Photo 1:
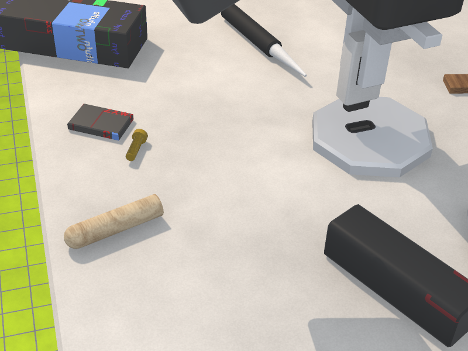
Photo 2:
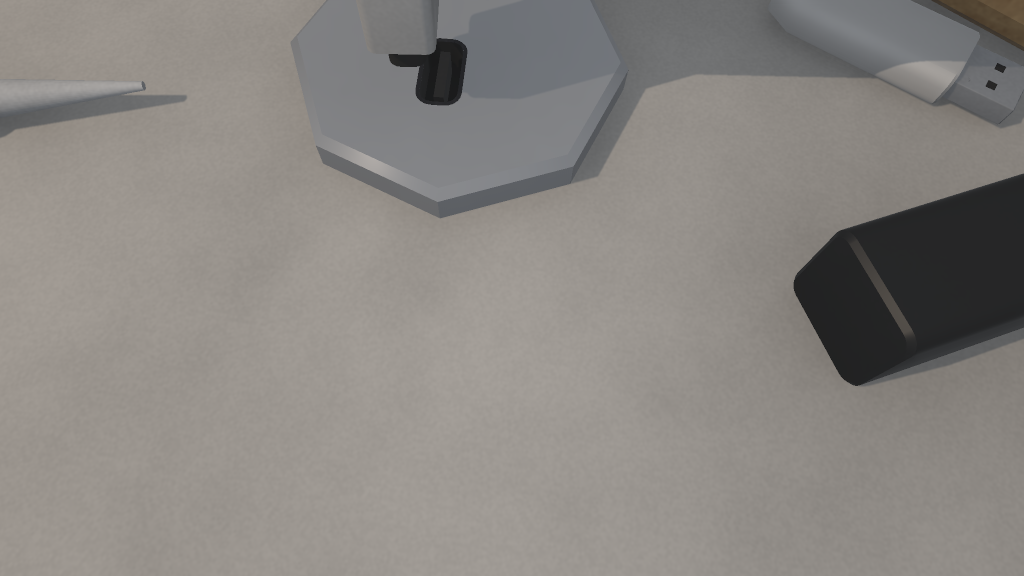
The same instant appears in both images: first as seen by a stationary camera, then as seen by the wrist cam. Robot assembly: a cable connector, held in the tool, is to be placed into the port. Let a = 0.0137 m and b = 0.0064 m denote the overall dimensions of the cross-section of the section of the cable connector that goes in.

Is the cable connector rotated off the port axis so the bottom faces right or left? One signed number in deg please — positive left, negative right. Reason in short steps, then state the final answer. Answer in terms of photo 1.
Bottom at (355, 106)
10 mm back along its center line: (358, 90)
If it were straight, that would be at (358, 90)
The difference has a component of 0.0 px left
At about 1.97 px/mm, that's 0.0 / 1.97 = 0.0 mm
Its rear end leans asin(0.0 / 10) = 0° that way
=> 0
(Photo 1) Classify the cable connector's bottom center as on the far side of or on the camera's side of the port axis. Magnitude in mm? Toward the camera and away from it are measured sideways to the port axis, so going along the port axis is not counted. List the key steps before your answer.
Photo 1: bottom at (355, 106), port at (360, 126)
Photo 2: bottom at (410, 37), port at (441, 71)
Let g be the gap along the axis, d the offset away from photo 1's camera, and s the offset to the right in photo 1
s ≈ -4.1 mm
In photo 1 it looks 9.9 mm out along the axis: 0.81 g + 0.59 d = 9.9
In photo 2 it looks -4.9 mm across the axis (right is positive): -0.73 d + 0.68 s = -4.9
Solving: g = 10.1 mm, d = 2.9 mm
=> 2.9 mm to the far side
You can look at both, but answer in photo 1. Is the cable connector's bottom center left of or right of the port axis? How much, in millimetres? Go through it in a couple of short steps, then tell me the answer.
Bottom at (355, 106), port at (360, 126)
Gap along the axis ≈ 10.2 mm
Pushed straight in, it lands at (353, 122)
Its miss has a component of 7.8 px left
Scale that way ≈ 1.91 px/mm
Offset = 7.8 / 1.91 = 4.1 mm
=> 4.1 mm left
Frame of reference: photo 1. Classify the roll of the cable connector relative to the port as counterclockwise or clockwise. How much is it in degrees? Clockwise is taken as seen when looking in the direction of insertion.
4 deg counterclockwise
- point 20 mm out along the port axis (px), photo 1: (365, 95)
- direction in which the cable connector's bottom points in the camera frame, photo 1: [-0.03, 0.76, 0.65]
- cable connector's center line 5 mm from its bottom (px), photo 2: (406, 14)
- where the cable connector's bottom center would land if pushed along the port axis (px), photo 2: (416, 77)
